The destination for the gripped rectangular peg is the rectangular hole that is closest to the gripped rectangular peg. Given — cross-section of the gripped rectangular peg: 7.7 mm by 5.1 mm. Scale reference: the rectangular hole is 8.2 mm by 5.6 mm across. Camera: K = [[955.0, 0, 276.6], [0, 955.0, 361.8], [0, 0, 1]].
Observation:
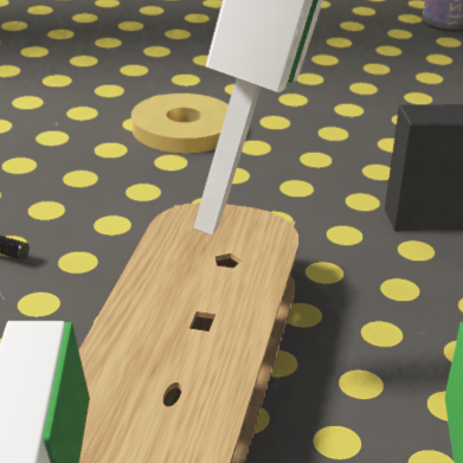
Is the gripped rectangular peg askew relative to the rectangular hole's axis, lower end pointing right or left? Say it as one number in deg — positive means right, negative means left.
-15
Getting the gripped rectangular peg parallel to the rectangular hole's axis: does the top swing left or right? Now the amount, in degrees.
left, 15°
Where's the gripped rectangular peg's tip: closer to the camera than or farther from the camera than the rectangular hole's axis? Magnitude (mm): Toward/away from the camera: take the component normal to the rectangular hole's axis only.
farther, 4.1 mm
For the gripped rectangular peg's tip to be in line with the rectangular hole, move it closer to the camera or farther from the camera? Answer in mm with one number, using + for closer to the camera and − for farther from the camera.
4.1
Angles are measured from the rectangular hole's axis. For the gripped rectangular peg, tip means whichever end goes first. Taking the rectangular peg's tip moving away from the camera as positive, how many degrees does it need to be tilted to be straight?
11°
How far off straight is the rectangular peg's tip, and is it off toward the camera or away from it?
11°, toward the camera
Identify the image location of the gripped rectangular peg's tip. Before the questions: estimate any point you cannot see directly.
(206, 229)
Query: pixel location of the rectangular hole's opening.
(202, 321)
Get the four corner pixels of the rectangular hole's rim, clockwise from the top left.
(196, 311), (216, 314), (209, 331), (188, 328)
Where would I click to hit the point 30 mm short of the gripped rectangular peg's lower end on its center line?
(239, 116)
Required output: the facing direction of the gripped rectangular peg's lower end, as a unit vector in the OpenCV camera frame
[-0.30, 0.86, 0.42]
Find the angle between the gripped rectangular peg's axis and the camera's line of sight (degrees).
71°
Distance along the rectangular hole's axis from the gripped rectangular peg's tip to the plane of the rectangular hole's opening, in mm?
26.4 mm
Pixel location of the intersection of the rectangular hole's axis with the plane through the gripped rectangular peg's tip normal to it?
(202, 237)
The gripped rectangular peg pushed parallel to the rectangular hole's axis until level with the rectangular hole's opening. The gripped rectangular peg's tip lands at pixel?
(205, 312)
